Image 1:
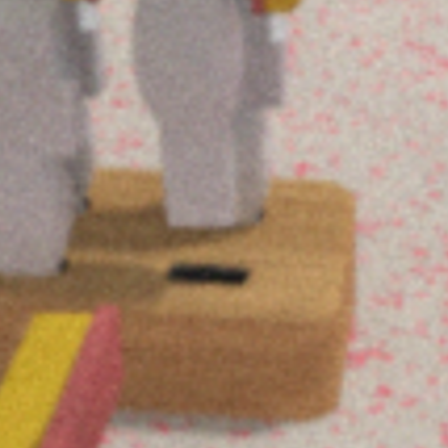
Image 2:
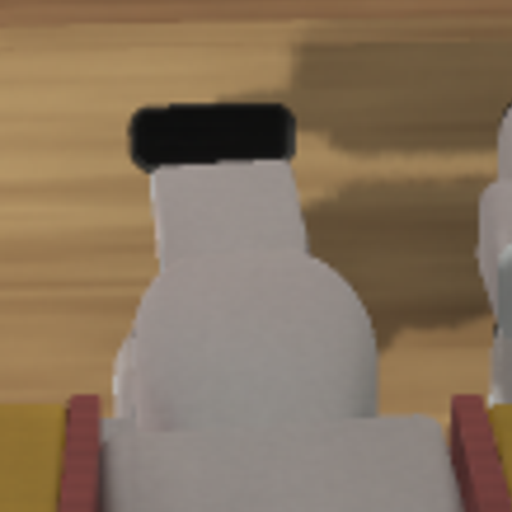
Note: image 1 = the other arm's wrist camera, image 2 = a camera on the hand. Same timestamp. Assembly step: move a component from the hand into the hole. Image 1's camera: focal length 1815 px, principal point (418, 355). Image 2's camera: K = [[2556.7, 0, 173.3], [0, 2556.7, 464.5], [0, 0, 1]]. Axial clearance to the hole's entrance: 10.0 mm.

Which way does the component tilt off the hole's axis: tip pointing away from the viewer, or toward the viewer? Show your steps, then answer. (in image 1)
If it were straight, the component would be seen about 56° from end-on
It's seen about 66° from end-on
Its tail end leans 66 - 56 = 10° away from the viewer, so its tip points toward the viewer
Final answer: toward
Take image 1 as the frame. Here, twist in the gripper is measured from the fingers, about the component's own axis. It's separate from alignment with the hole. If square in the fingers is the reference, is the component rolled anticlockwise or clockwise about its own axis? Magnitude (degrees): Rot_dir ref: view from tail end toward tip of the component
2° anticlockwise
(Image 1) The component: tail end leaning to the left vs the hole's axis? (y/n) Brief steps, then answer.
Tip at (202, 222)
30 mm back along its center line: (187, 41)
If it were straight, that would be at (193, 55)
The difference has a component of 5.9 px to the left
At about 6.68 px/mm, that's 5.9 / 6.68 = 0.9 mm
Its tail end leans asin(0.9 / 30) = 2° that way, so its tip points to the right
Final answer: yes
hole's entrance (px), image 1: (208, 274)
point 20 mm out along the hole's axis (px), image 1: (203, 170)
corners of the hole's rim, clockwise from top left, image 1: (173, 263), (248, 268), (244, 285), (167, 280)
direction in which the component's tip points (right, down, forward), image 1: [0.02, 0.88, 0.48]
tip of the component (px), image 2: (221, 180)
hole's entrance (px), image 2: (212, 138)
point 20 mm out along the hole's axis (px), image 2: (216, 221)
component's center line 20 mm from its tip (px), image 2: (243, 312)
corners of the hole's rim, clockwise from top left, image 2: (134, 111), (289, 108), (290, 164), (135, 167)
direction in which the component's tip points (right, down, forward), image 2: [-0.06, -0.56, 0.83]
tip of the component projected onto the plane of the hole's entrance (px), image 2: (219, 140)
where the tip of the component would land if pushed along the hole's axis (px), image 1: (205, 273)
